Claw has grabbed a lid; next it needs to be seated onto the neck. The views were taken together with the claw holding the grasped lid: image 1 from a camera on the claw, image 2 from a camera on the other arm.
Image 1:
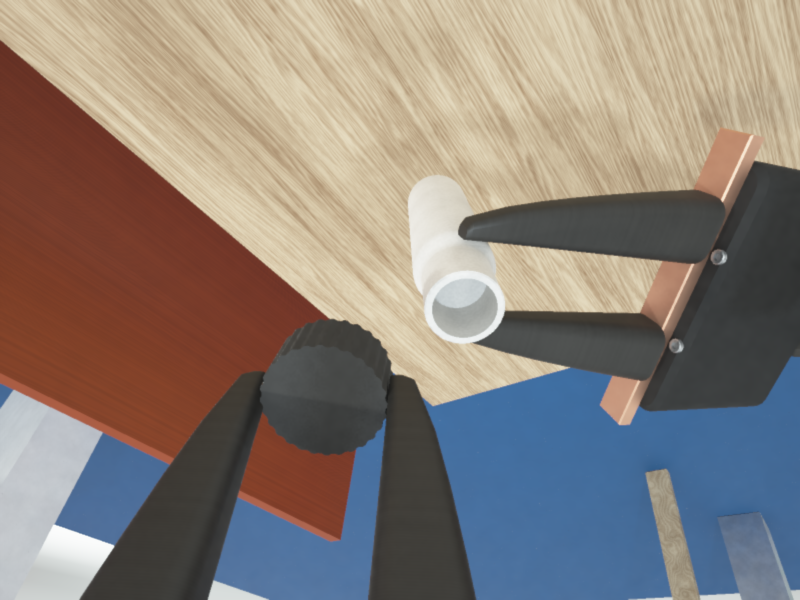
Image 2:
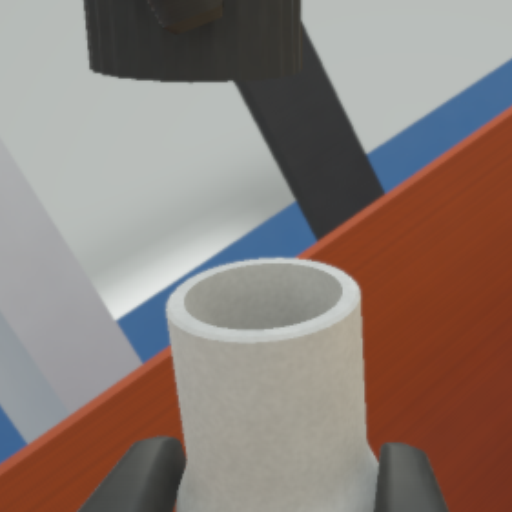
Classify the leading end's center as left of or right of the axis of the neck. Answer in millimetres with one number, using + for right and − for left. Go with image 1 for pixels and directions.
-31.6
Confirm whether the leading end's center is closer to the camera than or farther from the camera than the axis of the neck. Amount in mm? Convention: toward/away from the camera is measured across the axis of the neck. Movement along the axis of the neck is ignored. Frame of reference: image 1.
farther, 6.3 mm
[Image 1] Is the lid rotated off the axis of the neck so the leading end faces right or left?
right
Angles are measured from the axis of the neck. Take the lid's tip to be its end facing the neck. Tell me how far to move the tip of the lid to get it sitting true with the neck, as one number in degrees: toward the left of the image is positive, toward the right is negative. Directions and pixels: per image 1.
4°
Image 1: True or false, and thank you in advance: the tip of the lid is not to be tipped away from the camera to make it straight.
True
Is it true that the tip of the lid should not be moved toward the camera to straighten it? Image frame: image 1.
No
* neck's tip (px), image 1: (464, 308)
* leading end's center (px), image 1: (335, 371)
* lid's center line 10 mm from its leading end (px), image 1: (326, 395)
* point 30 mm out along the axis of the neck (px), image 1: (482, 373)
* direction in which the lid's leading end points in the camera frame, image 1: [0.05, -0.37, 0.93]
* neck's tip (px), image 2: (263, 294)
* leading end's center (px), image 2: (198, 67)
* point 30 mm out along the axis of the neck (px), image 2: (237, 2)
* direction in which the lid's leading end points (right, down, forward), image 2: [-0.03, 0.93, 0.37]
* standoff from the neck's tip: 17.8 mm
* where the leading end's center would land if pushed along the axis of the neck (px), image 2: (213, 200)
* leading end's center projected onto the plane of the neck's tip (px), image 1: (342, 333)
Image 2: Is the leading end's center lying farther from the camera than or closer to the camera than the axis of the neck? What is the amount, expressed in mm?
farther, 31.9 mm
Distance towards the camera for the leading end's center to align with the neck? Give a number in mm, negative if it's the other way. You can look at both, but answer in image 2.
31.9
